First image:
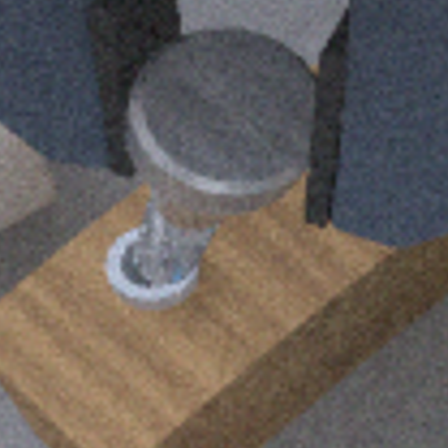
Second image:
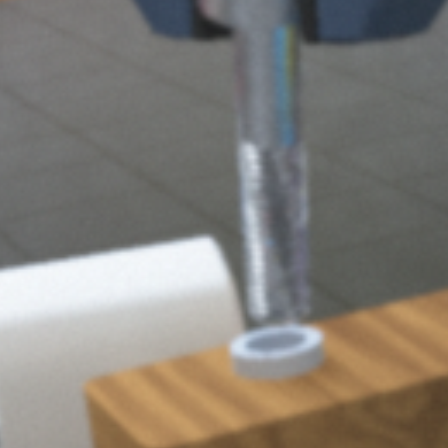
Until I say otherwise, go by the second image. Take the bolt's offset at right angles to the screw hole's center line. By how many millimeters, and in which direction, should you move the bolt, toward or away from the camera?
3.2 mm away from the camera
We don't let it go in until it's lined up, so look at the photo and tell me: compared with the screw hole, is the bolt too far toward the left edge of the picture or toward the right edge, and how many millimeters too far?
Toward the right edge, 1.0 mm
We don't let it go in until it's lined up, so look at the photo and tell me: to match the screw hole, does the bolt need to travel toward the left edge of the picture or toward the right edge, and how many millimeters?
Toward the left edge, 1.0 mm
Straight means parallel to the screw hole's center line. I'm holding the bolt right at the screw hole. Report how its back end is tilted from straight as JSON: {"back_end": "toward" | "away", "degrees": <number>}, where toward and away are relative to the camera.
{"back_end": "toward", "degrees": 19.9}
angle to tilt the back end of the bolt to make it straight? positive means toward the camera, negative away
-19.9°
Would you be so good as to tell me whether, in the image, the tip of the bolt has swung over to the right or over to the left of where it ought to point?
It has swung 3.9° over to the left.
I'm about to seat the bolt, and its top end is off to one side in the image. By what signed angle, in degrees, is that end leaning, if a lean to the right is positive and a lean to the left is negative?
3.9°
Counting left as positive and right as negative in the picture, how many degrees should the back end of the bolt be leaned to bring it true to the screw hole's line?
3.9°
